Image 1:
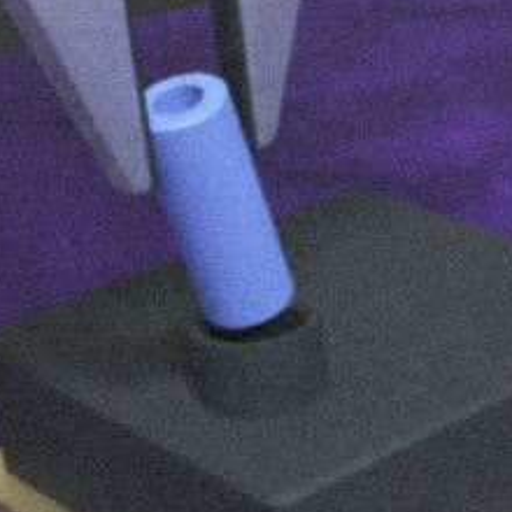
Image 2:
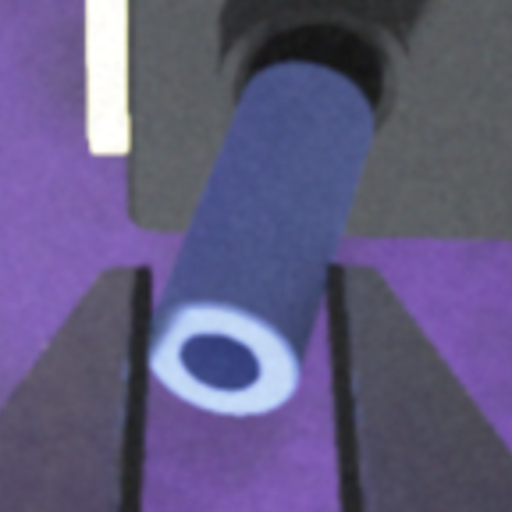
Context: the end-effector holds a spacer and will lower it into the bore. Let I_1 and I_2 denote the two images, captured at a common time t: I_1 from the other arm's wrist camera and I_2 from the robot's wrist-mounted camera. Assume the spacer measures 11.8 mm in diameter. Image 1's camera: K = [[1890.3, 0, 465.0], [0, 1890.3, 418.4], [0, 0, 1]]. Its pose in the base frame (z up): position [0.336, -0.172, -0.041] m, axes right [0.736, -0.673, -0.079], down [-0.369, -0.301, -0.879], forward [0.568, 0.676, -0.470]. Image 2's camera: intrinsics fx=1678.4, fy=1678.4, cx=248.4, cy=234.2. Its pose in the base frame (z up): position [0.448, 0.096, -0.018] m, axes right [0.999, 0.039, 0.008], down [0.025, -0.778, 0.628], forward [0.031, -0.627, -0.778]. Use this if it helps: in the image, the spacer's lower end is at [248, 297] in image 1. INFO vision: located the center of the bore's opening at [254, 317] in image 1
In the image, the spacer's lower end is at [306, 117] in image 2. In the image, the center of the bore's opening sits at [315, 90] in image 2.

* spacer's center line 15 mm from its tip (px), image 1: [214, 201]
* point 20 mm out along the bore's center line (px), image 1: [233, 170]
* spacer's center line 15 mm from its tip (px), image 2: [266, 232]
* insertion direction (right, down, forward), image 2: [-0.01, -0.63, 0.78]
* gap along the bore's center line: 0.0033 m
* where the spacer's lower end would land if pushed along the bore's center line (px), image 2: [305, 96]
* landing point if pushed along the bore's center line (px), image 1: [251, 321]
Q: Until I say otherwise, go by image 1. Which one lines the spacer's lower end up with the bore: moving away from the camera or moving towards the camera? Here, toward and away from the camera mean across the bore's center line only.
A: away
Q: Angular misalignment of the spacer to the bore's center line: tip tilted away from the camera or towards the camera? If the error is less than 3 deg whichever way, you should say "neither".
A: away
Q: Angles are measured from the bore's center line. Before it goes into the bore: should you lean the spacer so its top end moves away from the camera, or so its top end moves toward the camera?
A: away
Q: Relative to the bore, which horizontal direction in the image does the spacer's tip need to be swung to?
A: Left
